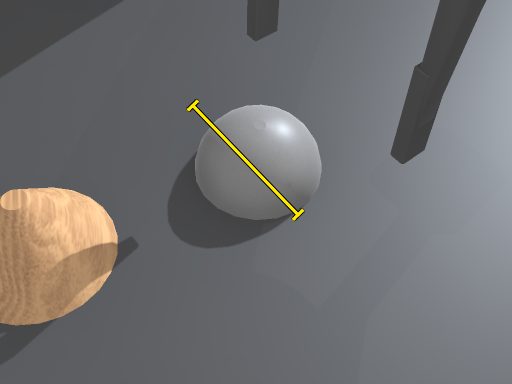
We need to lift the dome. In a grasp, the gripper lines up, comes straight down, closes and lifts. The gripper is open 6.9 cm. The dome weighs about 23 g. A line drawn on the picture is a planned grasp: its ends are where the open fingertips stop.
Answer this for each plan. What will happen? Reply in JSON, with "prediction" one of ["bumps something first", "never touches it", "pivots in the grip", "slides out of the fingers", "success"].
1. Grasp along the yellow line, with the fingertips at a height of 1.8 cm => {"prediction": "slides out of the fingers"}
